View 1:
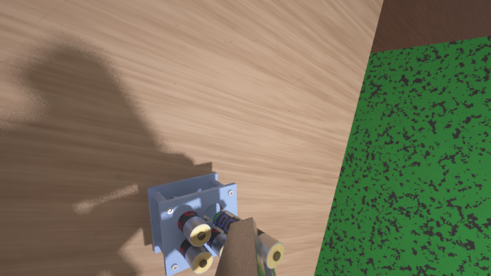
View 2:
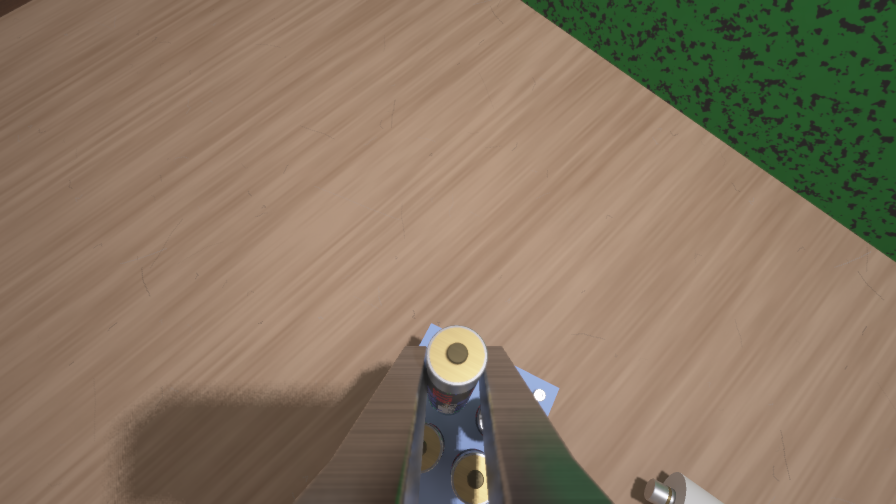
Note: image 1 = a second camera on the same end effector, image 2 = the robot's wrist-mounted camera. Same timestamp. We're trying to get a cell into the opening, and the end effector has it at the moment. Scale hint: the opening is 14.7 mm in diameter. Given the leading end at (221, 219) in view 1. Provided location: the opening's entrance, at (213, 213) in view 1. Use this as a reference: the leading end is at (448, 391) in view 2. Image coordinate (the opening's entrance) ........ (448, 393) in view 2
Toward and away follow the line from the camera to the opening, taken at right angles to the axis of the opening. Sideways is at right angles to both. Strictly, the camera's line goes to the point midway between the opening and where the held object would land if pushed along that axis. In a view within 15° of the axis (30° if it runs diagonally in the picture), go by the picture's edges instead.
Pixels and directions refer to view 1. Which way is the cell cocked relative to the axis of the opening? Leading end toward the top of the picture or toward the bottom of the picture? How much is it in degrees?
Down, 5°
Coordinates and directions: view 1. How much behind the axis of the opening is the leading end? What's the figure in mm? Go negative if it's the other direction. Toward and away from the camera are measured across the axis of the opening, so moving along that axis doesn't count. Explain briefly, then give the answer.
Leading end at (221, 219), opening at (213, 213)
Gap along the axis ≈ 11.0 mm
Pushed straight in, it lands at (213, 213)
Its miss has a component of 0.2 px away from the viewer
Scale that way ≈ 1.12 px/mm
Offset = 0.2 / 1.12 = 0.2 mm
=> +0.2
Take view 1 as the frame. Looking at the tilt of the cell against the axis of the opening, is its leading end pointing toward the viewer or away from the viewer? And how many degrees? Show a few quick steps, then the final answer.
If it were straight, the cell would be seen about 39° from end-on
It's seen about 43° from end-on
Its back end leans 43 - 39 = 4° away from the viewer, so its leading end points toward the viewer
=> Toward, 4°
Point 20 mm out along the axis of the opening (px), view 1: (227, 225)
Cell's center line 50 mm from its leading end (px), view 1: (276, 255)
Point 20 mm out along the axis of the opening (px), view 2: (447, 389)
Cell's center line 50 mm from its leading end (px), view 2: (457, 354)
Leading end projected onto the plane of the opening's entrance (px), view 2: (448, 393)
